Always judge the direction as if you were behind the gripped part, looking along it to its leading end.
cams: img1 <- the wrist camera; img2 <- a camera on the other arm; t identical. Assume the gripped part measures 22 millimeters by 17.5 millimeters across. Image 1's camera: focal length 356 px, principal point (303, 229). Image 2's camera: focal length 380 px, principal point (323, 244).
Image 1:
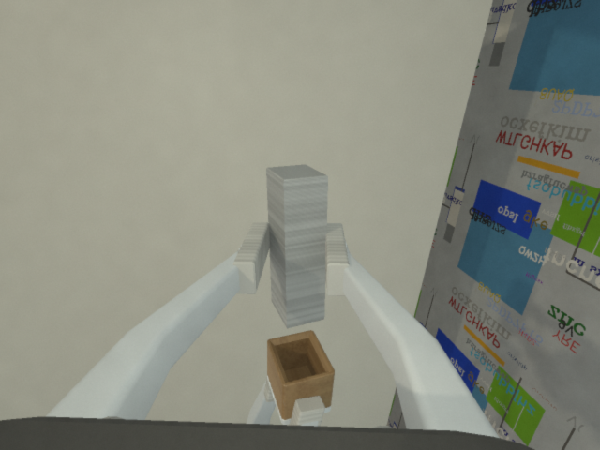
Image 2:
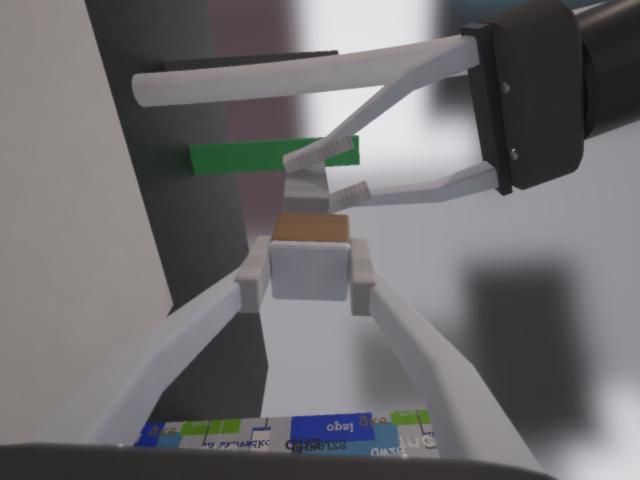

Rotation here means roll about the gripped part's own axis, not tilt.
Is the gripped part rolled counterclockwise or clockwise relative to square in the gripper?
counterclockwise
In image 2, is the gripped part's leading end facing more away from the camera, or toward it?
toward
